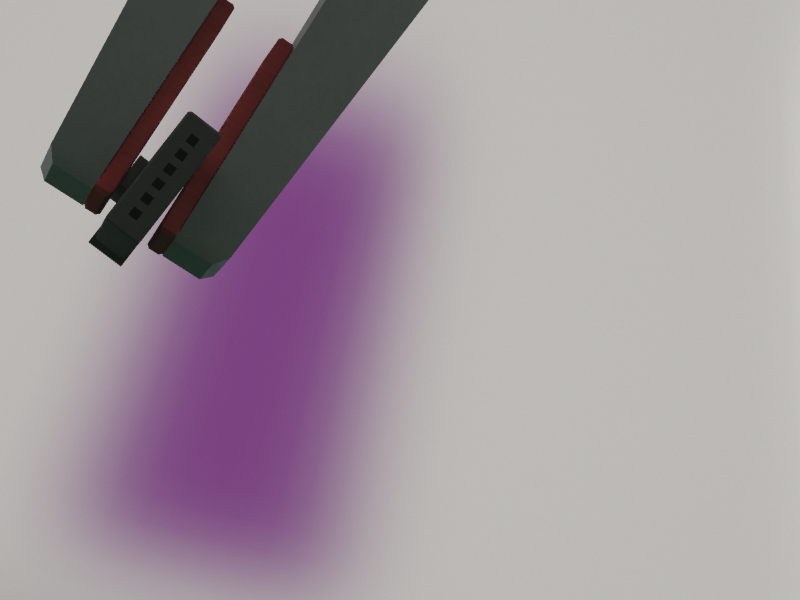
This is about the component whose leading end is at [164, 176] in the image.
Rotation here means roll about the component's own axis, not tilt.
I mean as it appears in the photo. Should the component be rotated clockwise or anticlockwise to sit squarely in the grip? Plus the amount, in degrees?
5° anticlockwise
